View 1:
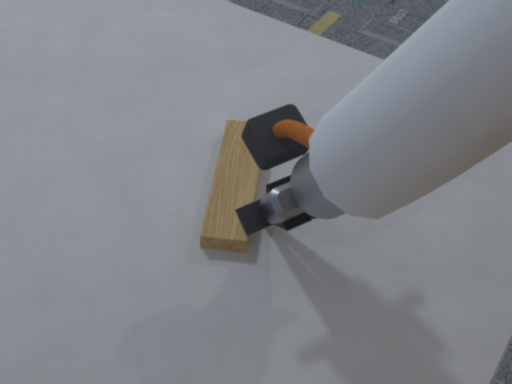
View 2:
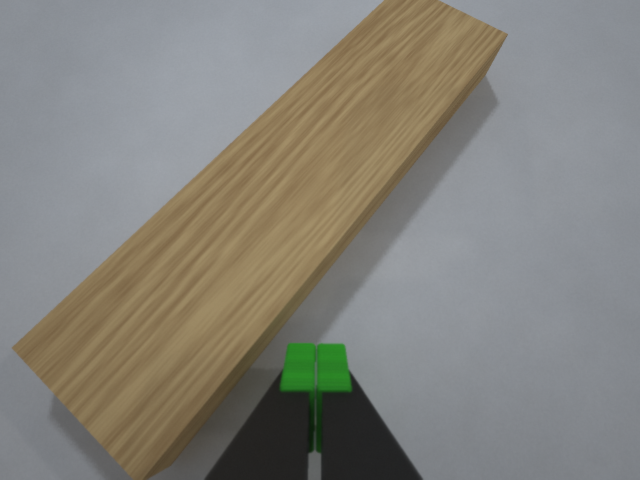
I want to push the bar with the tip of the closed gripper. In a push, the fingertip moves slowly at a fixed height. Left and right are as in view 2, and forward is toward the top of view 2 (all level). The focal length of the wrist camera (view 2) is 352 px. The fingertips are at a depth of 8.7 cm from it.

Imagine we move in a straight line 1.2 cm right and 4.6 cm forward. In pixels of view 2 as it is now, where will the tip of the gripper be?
[356, 206]

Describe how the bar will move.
It slides along with almost no turn.

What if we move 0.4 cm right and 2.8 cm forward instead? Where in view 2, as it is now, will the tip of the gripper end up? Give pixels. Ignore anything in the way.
[329, 263]
